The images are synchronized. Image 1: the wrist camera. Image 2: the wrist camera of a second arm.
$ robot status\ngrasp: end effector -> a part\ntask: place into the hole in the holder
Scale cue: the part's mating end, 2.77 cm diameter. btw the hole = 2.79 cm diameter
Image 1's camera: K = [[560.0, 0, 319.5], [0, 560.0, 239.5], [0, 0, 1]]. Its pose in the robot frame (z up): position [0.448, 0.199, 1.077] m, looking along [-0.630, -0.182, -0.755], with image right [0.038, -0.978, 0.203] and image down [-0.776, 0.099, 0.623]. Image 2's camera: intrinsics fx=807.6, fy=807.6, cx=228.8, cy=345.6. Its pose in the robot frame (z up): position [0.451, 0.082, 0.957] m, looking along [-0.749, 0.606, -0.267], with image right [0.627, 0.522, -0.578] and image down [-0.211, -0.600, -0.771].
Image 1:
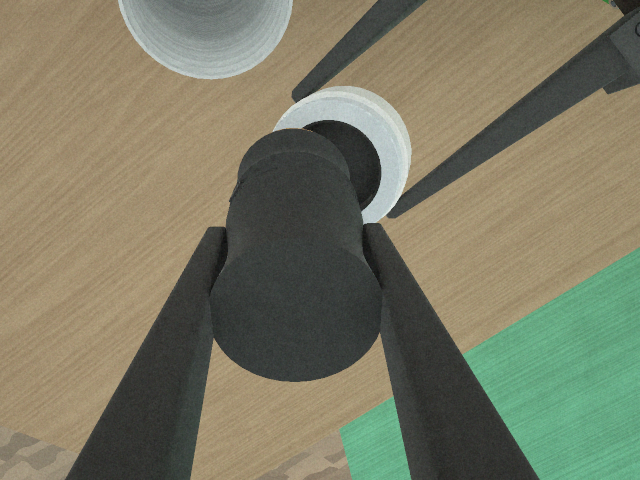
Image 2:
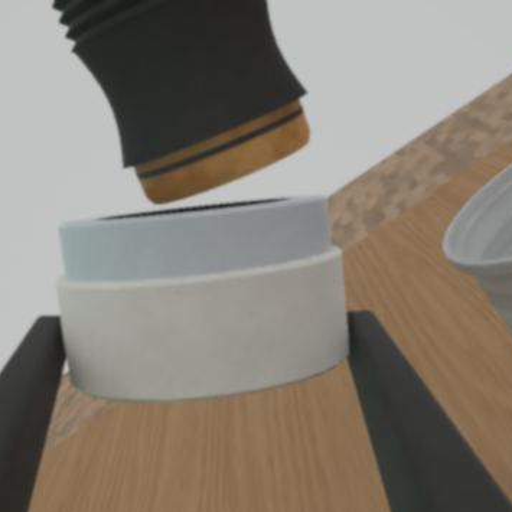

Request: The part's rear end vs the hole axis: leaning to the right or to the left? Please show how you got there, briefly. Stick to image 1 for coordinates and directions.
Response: Tip at (293, 173)
50 mm back along its center line: (295, 266)
If it were straight, that would be at (229, 235)
The difference has a component of 61.7 px to the right
At about 4.73 px/mm, that's 61.7 / 4.73 = 13.0 mm
Its rear end leans asin(13.0 / 50) = 15° that way, so its tip points to the left
Answer: Right

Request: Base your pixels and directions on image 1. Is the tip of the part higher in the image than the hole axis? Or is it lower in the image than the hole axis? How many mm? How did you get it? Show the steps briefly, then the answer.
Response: Tip at (293, 173), hole at (330, 171)
Gap along the axis ≈ 4.9 mm
Pushed straight in, it lands at (297, 169)
Its miss has a component of 0.3 px toward the top of the picture
Scale that way ≈ 3.38 px/mm
Offset = 0.3 / 3.38 = 0.1 mm
Answer: 0.1 mm higher

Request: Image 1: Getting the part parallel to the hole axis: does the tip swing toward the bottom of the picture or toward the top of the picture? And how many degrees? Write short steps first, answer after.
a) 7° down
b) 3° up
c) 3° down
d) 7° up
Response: Tip at (293, 173)
50 mm back along its center line: (295, 266)
If it were straight, that would be at (229, 235)
The difference has a component of 29.5 px toward the bottom of the picture
At about 4.56 px/mm, that's 29.5 / 4.56 = 6.5 mm
Its rear end leans asin(6.5 / 50) = 7° that way, so its tip points toward the top of the picture
Answer: a

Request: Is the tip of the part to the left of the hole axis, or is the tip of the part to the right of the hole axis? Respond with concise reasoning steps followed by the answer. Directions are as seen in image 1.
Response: Tip at (293, 173), hole at (330, 171)
Gap along the axis ≈ 4.9 mm
Pushed straight in, it lands at (297, 169)
Its miss has a component of 32.2 px to the left
Scale that way ≈ 3.38 px/mm
Offset = 32.2 / 3.38 = 9.5 mm
Answer: Left
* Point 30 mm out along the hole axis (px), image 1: (305, 202)
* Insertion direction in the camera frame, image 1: [0.21, -0.36, 0.91]
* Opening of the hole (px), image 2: (192, 208)
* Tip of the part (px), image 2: (230, 171)
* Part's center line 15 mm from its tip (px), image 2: (194, 78)
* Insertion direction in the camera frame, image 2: [0.10, 0.97, 0.20]
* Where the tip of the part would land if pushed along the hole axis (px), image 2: (233, 203)

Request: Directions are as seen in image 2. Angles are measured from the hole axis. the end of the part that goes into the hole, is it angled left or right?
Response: right

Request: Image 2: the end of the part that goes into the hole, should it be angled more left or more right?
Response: left
